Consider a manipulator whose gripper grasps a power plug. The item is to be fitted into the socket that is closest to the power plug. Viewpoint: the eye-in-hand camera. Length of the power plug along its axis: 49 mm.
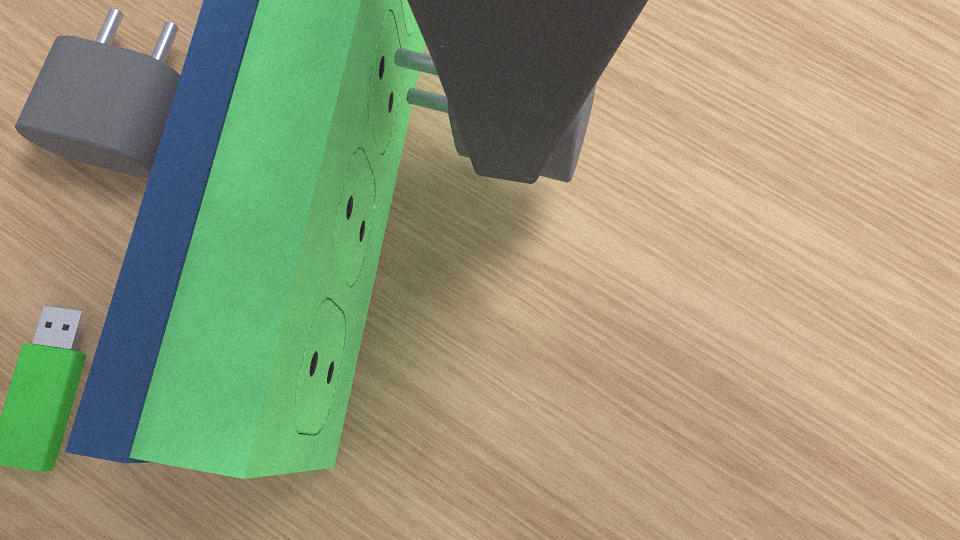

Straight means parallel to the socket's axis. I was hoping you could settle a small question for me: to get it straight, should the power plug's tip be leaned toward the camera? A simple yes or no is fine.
Yes

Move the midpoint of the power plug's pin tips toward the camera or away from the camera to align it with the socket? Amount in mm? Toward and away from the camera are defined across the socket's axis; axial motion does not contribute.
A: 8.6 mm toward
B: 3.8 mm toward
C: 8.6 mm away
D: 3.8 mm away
D

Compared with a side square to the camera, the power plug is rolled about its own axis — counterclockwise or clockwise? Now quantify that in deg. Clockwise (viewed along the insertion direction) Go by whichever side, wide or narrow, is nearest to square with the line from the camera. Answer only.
clockwise, 28°

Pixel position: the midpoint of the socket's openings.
(386, 85)

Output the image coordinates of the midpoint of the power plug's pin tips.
(403, 76)

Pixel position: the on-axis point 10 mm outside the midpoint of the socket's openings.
(423, 91)

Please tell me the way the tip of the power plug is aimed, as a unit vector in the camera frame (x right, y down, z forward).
[-0.95, -0.26, 0.14]

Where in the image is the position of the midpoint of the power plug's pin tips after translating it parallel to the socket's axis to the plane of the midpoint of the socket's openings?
(385, 74)

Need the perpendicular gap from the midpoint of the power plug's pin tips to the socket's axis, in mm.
4.8 mm
